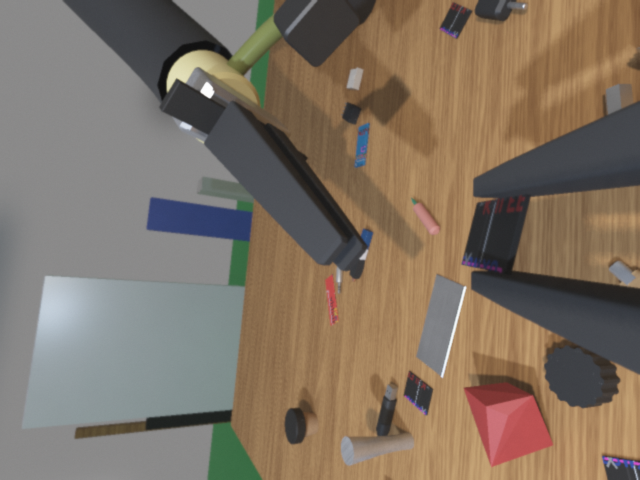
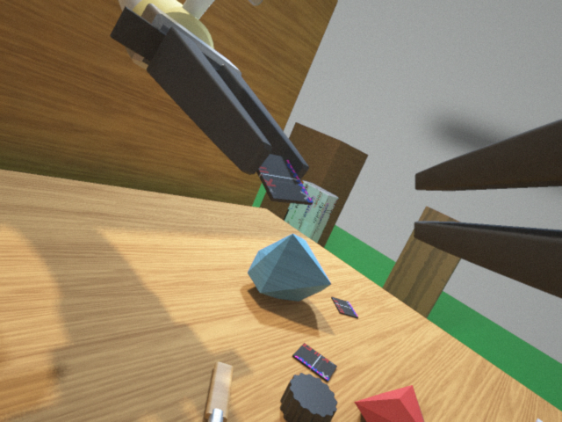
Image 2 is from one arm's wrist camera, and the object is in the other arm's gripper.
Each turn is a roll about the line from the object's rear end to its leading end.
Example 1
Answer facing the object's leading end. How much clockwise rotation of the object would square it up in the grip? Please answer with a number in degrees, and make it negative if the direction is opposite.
13

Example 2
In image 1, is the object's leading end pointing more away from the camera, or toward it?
away

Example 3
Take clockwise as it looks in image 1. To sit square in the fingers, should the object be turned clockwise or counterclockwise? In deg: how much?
counterclockwise, 13°

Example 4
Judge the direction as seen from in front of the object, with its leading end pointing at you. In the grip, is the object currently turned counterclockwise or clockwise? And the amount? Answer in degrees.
counterclockwise, 13°
